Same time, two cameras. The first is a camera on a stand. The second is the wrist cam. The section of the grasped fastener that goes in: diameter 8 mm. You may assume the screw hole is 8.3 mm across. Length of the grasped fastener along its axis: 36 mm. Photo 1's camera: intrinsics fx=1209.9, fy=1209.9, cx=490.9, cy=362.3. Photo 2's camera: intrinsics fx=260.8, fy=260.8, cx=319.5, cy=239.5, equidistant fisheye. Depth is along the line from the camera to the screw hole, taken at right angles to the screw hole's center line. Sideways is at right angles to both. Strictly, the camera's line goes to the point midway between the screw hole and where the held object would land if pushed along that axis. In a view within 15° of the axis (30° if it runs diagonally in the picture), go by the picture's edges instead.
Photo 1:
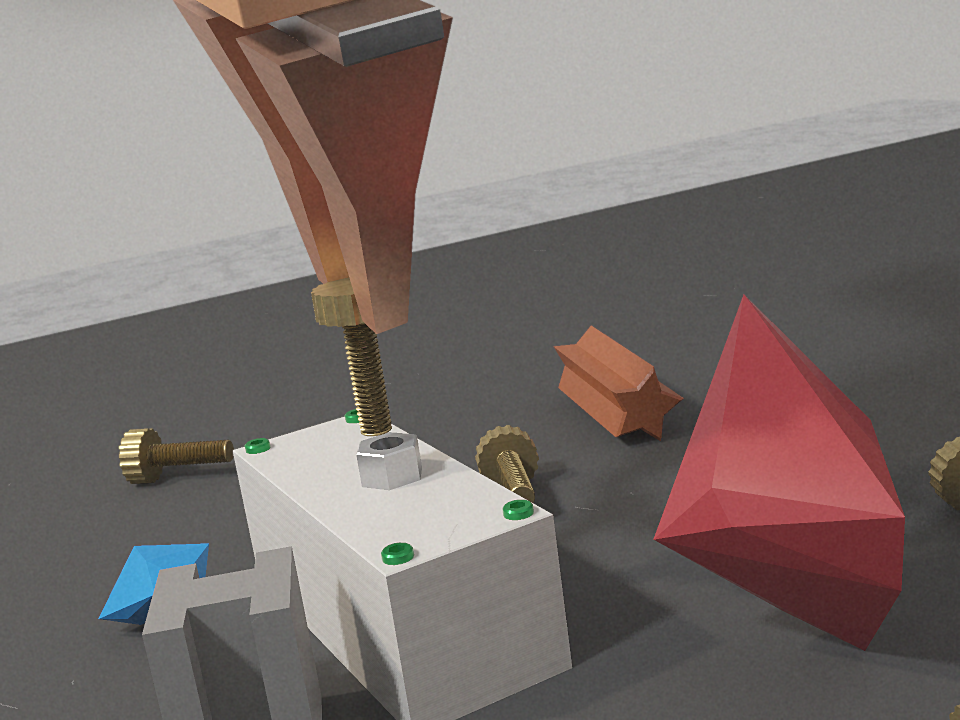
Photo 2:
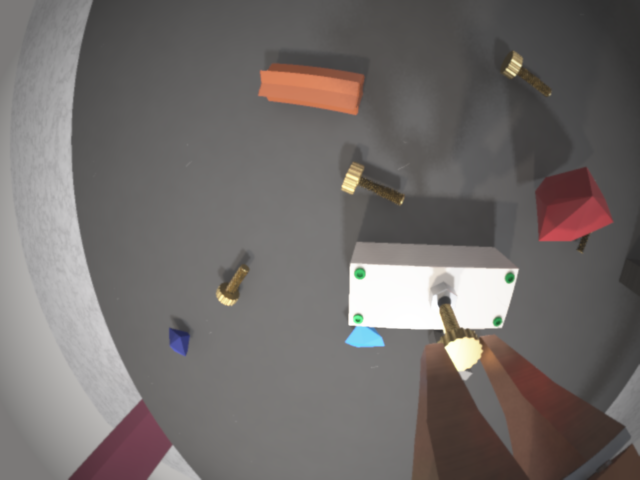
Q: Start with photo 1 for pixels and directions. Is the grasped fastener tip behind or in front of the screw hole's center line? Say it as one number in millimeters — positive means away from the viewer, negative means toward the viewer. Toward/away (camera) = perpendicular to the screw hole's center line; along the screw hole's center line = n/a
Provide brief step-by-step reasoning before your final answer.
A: Photo 1: tip at [376, 430], screw hole at [386, 443]
Photo 2: tip at [445, 309], screw hole at [444, 302]
Let g be the gap along the axis, d the offset away from photo 1's camera, and s the offset to the right in photo 1
s ≈ -1.9 mm
In photo 1 it looks 3.4 mm out along the axis: 0.94 g + 0.34 d = 3.4
In photo 2 it looks 3.7 mm out along the axis: 0.55 g - 0.64 d - 0.53 s = 3.7
Solving: g = 3.9 mm, d = -0.8 mm
Answer: -0.8

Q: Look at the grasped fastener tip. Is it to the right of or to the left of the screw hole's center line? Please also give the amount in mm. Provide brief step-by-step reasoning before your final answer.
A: Tip at [376, 430], screw hole at [386, 443]
Gap along the axis ≈ 3.9 mm
Pushed straight in, it lands at [379, 445]
Its miss has a component of 7.9 px to the left
Scale that way ≈ 4.14 px/mm
Offset = 7.9 / 4.14 = 1.9 mm
Answer: 1.9 mm left
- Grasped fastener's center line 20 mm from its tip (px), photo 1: [363, 352]
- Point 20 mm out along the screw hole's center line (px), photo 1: [373, 365]
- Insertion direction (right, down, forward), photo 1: [0.13, 0.95, 0.29]
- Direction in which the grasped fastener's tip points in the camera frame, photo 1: [0.13, 0.95, 0.29]
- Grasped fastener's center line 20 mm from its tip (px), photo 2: [453, 332]
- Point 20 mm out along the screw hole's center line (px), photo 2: [452, 324]
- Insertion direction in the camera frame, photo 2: [0.22, -0.29, 0.93]
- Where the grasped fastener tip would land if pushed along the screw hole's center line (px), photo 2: [443, 306]

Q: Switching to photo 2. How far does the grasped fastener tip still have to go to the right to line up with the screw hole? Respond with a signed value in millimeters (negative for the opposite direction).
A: +1.0
